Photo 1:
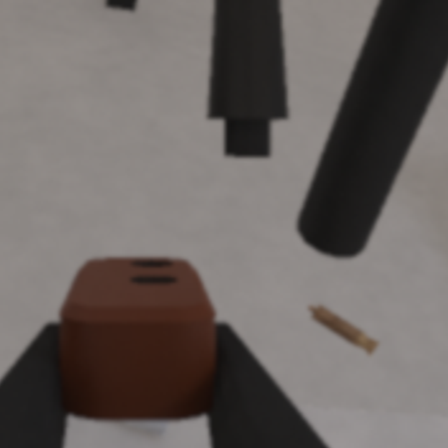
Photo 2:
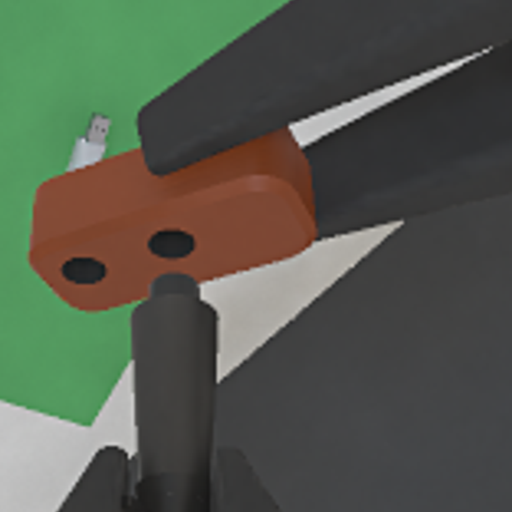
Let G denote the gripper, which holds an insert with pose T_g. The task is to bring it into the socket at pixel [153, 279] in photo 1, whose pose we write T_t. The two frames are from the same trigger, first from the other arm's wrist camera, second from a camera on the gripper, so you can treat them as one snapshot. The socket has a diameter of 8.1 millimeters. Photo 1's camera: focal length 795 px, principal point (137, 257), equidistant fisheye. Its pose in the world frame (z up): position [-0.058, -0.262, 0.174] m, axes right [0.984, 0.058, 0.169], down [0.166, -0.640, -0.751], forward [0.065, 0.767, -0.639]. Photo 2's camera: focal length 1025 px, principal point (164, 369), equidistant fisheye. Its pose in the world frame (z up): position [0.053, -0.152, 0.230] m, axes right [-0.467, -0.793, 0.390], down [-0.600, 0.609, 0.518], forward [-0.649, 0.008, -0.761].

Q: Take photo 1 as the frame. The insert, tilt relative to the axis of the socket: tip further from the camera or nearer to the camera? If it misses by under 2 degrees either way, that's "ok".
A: ok
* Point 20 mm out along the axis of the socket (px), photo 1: (154, 157)
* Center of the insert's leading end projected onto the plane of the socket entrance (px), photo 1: (245, 287)
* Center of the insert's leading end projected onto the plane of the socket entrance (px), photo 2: (174, 181)
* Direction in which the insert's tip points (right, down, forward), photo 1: [0.00, 0.99, 0.15]
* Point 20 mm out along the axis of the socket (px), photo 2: (171, 344)
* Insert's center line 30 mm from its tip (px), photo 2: (174, 476)
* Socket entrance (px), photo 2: (171, 244)
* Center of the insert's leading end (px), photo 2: (174, 286)
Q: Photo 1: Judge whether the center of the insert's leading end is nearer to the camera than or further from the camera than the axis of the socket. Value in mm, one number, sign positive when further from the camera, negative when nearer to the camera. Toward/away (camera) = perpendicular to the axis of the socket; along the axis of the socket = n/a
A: -6
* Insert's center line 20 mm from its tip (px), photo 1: (247, 27)
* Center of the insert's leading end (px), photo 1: (247, 156)
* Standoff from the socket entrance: 20 mm
